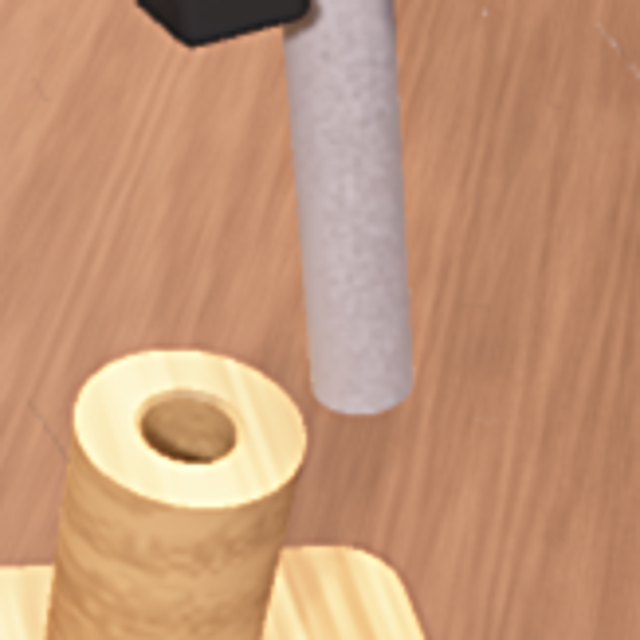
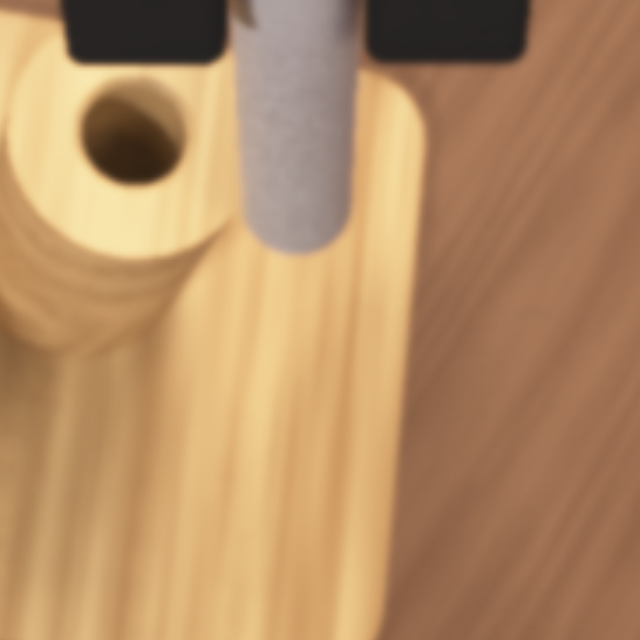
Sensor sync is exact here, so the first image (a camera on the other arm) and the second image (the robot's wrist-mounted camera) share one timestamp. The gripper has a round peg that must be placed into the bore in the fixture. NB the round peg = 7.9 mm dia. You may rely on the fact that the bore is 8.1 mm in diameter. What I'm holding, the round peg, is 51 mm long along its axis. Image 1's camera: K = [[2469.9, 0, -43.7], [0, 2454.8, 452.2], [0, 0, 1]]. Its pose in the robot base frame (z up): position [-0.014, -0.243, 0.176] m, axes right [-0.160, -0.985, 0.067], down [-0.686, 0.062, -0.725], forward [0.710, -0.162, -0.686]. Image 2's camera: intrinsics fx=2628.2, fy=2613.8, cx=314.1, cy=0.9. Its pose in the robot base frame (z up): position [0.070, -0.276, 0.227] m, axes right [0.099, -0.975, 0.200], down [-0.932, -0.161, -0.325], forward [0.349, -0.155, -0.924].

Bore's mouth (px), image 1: (190, 426)
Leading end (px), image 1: (363, 394)
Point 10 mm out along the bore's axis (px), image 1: (206, 333)
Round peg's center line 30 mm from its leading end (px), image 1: (341, 64)
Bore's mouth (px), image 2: (135, 133)
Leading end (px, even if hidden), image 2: (297, 209)
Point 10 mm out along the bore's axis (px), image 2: (154, 94)
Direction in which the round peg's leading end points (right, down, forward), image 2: [0.00, 0.45, 0.89]
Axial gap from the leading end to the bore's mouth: 0.008 m
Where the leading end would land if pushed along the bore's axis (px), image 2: (274, 238)
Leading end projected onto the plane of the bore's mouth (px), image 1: (344, 471)
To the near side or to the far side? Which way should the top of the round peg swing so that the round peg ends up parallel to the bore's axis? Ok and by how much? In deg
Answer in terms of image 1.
Near side, 1°
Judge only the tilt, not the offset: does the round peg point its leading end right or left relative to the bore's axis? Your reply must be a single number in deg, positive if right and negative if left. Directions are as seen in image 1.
13
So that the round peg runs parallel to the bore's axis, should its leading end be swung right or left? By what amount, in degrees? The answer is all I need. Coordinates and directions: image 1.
Left, 13°
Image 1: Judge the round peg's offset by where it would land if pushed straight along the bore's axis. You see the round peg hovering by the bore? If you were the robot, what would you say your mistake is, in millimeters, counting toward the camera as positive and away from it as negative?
+2 mm
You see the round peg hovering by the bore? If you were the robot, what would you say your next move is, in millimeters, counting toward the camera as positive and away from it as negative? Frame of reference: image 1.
-2 mm
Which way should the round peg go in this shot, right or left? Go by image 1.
It should go left.
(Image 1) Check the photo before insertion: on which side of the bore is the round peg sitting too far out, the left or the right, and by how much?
The right, 13 mm
